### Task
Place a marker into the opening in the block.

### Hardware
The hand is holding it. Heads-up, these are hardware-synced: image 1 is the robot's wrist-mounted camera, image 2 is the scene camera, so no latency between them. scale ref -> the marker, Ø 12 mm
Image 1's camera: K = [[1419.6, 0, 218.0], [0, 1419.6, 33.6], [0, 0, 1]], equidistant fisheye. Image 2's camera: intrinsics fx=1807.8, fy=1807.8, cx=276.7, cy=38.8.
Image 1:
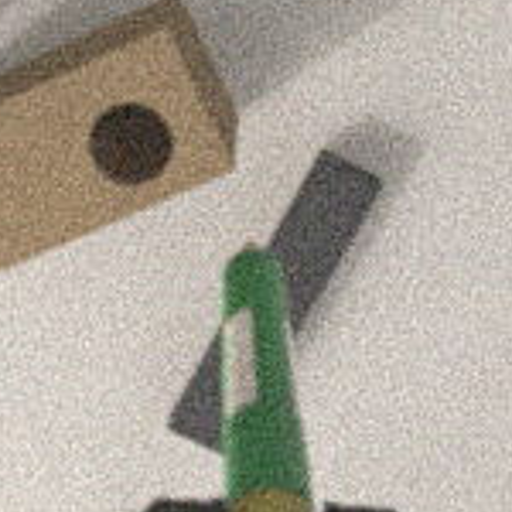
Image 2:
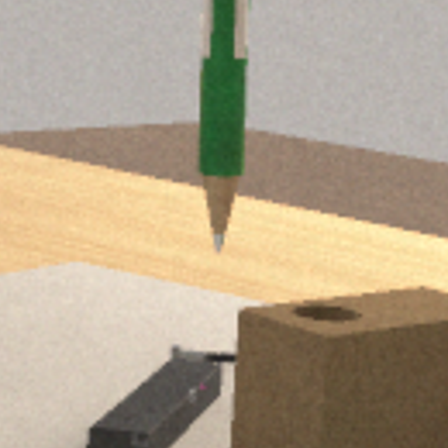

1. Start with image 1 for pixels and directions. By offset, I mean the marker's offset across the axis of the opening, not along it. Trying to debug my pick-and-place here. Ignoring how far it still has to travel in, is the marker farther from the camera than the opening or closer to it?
Farther
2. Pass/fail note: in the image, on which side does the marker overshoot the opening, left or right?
Right
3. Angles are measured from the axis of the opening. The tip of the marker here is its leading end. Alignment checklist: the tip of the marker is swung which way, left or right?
left
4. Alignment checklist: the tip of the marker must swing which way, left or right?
right
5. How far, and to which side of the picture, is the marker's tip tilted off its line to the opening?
2° to the left
